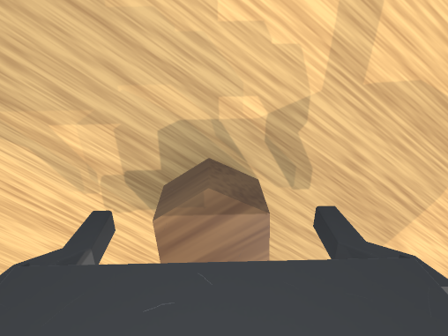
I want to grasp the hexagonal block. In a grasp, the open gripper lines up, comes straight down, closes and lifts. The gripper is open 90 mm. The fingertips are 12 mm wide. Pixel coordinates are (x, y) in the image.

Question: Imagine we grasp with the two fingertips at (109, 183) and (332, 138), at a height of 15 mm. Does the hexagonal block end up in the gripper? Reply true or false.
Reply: false
